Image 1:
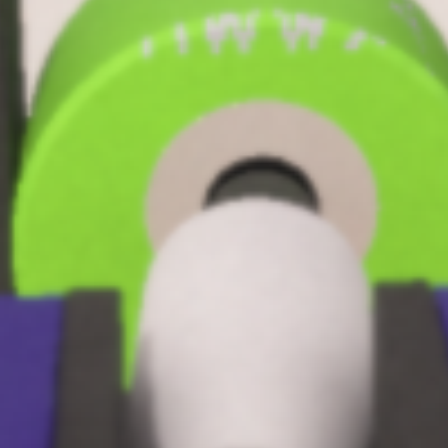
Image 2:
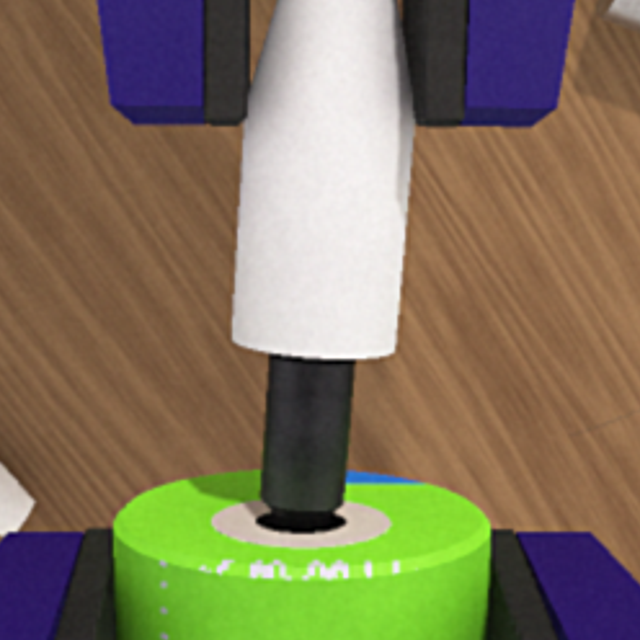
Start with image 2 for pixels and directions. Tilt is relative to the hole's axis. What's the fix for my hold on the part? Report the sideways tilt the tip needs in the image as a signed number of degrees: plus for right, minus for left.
3°
